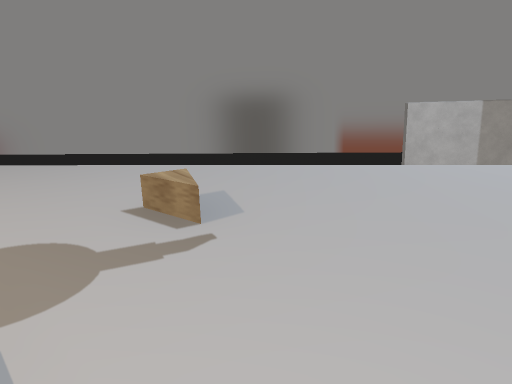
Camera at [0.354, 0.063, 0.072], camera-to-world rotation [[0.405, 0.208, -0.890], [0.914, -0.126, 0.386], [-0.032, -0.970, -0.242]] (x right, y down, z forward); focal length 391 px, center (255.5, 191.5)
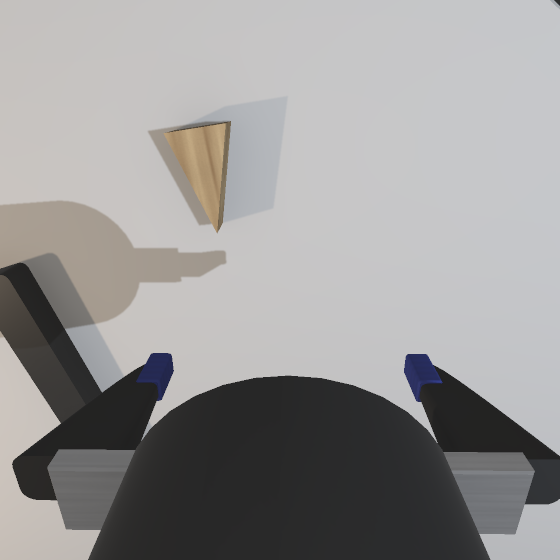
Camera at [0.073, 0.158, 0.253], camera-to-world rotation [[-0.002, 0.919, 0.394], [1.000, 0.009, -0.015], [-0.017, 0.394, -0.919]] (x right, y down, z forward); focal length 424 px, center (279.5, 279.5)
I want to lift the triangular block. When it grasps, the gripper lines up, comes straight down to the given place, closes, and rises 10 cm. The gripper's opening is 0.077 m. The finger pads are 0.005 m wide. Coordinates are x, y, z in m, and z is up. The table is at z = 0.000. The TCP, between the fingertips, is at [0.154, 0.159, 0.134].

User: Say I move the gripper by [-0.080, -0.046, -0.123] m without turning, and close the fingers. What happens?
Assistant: The fingers miss it, and close on air.
